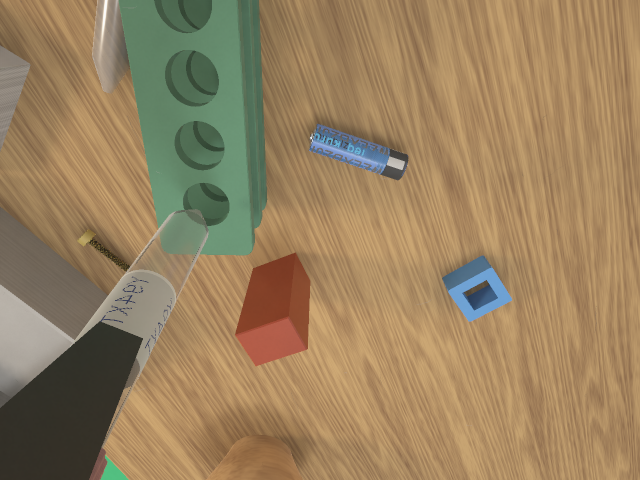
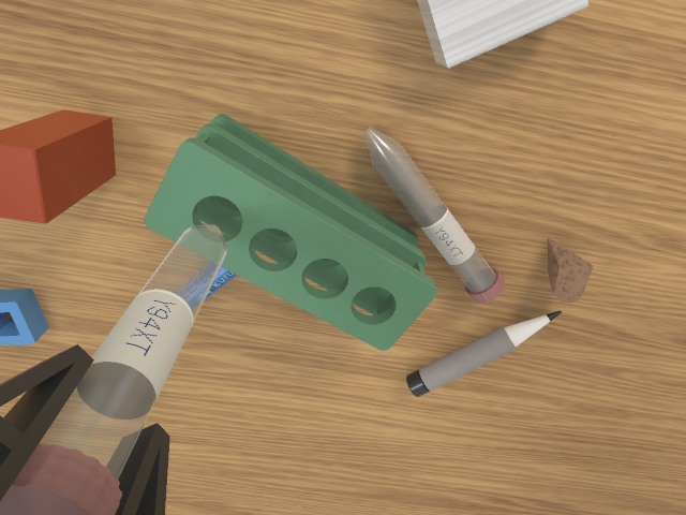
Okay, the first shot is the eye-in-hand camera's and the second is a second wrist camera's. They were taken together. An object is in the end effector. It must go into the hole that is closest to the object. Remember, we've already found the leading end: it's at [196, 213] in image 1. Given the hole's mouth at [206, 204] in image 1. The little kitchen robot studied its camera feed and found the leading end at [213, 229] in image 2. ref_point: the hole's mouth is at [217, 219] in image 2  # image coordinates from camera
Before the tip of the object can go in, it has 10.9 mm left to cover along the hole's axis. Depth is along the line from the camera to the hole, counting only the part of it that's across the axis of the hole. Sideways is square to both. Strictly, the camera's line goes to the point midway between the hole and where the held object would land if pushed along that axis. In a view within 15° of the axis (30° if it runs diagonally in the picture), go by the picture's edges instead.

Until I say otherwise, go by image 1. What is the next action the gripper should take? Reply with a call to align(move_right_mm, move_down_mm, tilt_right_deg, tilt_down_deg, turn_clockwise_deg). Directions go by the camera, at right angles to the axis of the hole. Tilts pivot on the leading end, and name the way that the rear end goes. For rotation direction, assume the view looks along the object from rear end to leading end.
align(1.2, 0.7, 0, 0, 0)
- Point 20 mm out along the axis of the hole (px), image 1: [193, 225]
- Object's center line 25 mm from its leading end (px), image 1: [178, 243]
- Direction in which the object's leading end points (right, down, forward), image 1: [0.00, -0.46, 0.89]
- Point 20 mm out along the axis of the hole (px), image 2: [204, 241]
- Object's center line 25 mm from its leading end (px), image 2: [194, 261]
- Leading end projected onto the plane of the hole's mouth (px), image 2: [220, 218]
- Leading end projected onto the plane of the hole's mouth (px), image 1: [203, 203]
